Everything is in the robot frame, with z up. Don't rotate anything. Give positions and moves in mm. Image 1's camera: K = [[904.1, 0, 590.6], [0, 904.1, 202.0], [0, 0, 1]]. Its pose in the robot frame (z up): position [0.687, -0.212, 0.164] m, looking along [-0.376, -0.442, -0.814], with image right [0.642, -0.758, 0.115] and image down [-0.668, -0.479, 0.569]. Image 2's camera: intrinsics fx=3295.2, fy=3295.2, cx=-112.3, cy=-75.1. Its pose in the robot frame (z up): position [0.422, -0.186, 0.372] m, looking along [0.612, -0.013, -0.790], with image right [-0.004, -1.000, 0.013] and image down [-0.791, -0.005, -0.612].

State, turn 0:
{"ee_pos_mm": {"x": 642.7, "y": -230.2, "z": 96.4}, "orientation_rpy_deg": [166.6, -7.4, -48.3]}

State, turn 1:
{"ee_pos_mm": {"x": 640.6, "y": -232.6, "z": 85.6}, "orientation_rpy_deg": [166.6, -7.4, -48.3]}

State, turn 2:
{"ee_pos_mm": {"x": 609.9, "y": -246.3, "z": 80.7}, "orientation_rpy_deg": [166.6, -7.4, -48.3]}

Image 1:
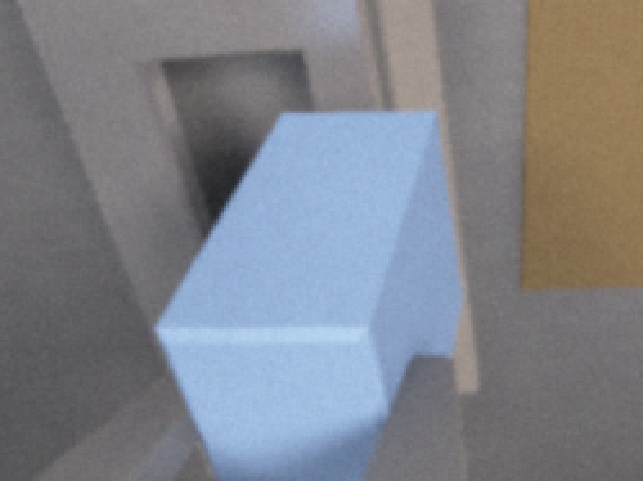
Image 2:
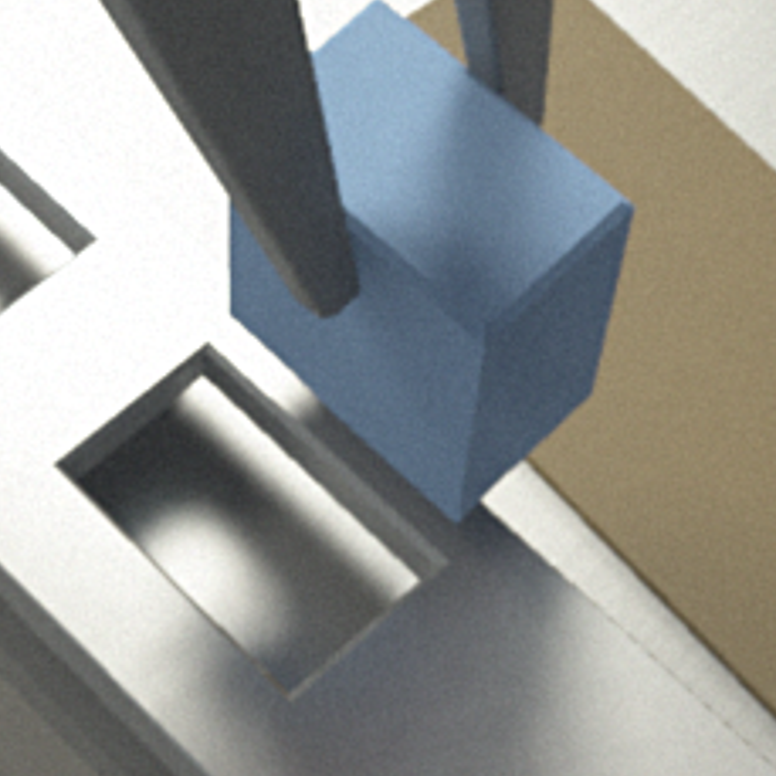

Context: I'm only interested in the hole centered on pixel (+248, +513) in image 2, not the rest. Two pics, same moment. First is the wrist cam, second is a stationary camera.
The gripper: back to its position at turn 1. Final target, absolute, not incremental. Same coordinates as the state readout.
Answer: {"x": 640.6, "y": -232.6, "z": 85.6}

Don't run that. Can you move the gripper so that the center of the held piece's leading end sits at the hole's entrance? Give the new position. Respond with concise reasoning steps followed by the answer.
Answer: Now at {"x": 609.9, "y": -246.3, "z": 80.7}
Move by {"x": -12.7, "y": 17.7, "z": -13.2}
x: 609.9 - 12.7 = 597.2
y: -246.3 + 17.7 = -228.6
z: 80.7 - 13.2 = 67.5
Final answer: {"x": 597.2, "y": -228.6, "z": 67.5}

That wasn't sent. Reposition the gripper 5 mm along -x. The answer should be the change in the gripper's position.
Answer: {"x": -5.0, "y": 0.0, "z": 0.0}

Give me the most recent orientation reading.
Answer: [166.6, -7.4, -48.3]
